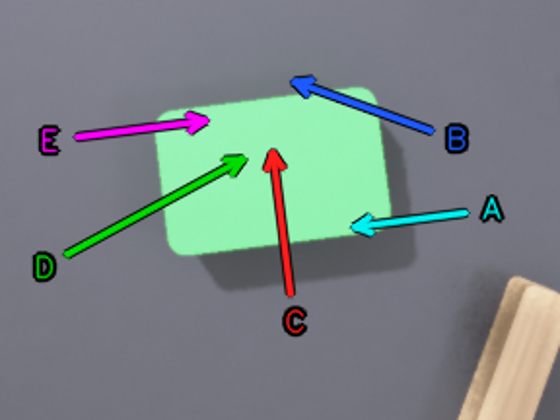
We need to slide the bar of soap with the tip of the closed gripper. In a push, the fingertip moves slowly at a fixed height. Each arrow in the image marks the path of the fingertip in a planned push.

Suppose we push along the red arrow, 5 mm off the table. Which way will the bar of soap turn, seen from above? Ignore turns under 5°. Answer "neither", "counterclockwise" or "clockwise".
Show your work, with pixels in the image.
The push goes from (290, 293) to (272, 152).
In the image, it goes mostly up.
The center of mass is at (273, 170).
The push's line passes through the center of mass.
Pushing up, through the center of mass, slides it with almost no turn.
Answer: neither
